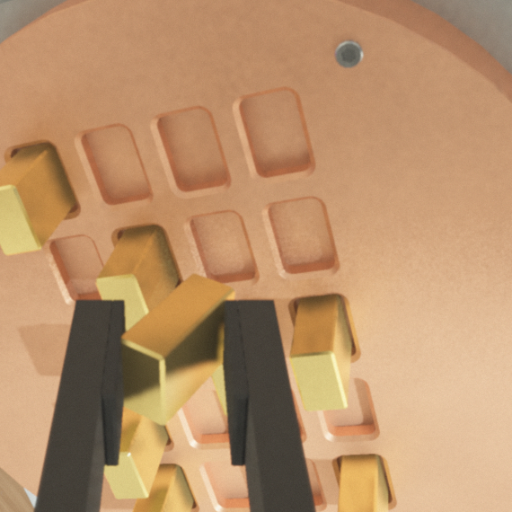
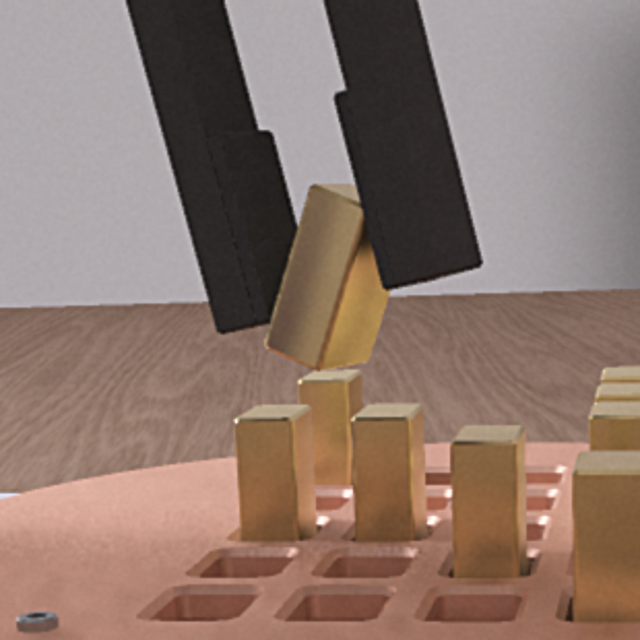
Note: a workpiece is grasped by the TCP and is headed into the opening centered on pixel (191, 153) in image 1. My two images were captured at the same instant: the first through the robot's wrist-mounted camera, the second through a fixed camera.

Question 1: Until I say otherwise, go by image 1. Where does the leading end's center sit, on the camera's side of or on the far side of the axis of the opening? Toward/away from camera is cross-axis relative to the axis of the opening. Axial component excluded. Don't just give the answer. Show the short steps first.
Image 1: leading end at [213, 312], opening at [191, 153]
Image 2: leading end at [316, 355], opening at [336, 602]
Let g be the gap along the axis, d the offset away from image 1's camera, and s the offset to the right in image 1
s ≈ 15.1 mm
In image 1 it looks 22.0 mm out along the axis: 0.45 g + 0.89 d - 0.1 s = 22.0
In image 2 it looks 31.5 mm out along the axis: 0.97 g + 0.16 d + 0.17 s = 31.5
Solving: g = 27.8 mm, d = 12.4 mm
=> far side

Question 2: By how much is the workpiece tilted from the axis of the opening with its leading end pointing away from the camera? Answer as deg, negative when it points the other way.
-9

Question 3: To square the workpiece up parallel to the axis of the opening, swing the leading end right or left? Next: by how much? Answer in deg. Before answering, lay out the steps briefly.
Leading end at [213, 312]
20 mm back along its center line: [145, 379]
If it were straight, that would be at [188, 389]
The difference has a component of 42.5 px left
At about 6.58 px/mm, that's 42.5 / 6.58 = 6.5 mm
Its tail end leans asin(6.5 / 20) = 19° that way, so its leading end points right
=> 19 degrees left

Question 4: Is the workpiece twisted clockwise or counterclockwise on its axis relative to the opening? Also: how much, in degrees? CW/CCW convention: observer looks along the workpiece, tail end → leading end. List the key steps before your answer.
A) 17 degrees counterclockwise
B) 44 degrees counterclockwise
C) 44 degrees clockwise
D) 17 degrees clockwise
Across its leading end, its midline runs from [195, 305] to [232, 320]
Matched to the opening, that would run from [195, 310] to [232, 314]
So it's rolled about 17° clockwise
=> D

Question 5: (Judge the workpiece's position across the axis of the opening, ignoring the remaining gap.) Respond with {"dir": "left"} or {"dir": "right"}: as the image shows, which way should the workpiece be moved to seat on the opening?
{"dir": "left"}

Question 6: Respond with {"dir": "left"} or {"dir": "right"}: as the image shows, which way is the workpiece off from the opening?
{"dir": "right"}

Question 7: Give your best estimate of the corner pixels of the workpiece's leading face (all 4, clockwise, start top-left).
[195, 273], [233, 288], [231, 350], [195, 335]

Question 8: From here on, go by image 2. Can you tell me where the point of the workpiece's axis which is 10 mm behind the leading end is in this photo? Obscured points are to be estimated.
[339, 281]

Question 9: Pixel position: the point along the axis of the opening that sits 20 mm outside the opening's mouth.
[329, 438]

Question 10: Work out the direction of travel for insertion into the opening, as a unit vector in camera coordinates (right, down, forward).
[0.02, 0.97, 0.25]

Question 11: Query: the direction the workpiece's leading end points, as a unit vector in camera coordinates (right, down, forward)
[-0.31, 0.88, 0.35]

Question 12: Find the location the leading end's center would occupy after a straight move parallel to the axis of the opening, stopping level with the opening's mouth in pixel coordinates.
[326, 567]

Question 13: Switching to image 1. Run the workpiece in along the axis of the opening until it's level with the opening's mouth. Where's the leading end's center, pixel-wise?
[240, 233]
